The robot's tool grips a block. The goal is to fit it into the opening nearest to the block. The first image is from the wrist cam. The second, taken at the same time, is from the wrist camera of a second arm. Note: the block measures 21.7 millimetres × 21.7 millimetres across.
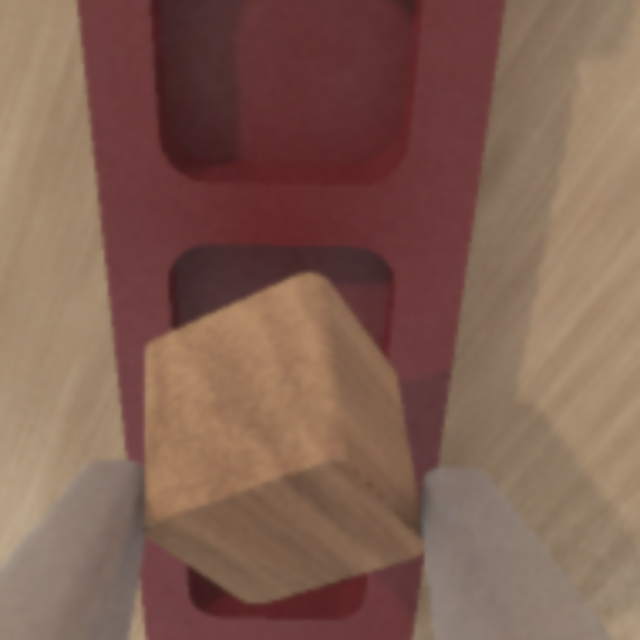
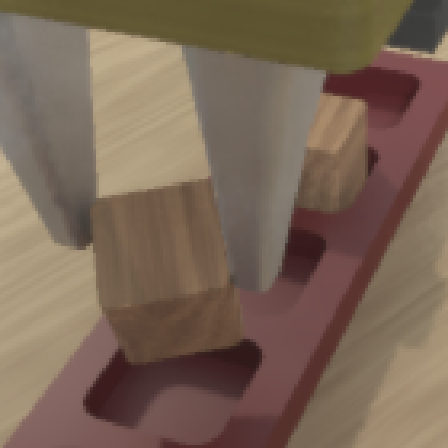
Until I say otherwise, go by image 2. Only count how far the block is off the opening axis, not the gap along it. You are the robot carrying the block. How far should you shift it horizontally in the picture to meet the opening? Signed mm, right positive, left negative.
-3 mm
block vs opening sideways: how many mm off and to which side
3 mm, right
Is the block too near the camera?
No
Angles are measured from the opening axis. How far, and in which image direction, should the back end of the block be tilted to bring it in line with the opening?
6° to the right
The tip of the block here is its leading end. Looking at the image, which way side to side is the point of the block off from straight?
Right
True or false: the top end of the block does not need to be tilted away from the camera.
False
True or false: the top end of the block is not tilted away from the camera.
True
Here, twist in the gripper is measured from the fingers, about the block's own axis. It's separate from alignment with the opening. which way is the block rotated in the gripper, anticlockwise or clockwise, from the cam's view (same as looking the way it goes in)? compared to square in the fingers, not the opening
anticlockwise
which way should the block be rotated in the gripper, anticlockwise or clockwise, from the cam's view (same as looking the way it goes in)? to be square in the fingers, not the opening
clockwise
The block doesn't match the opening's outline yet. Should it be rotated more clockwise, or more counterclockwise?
It should be rotated more clockwise.
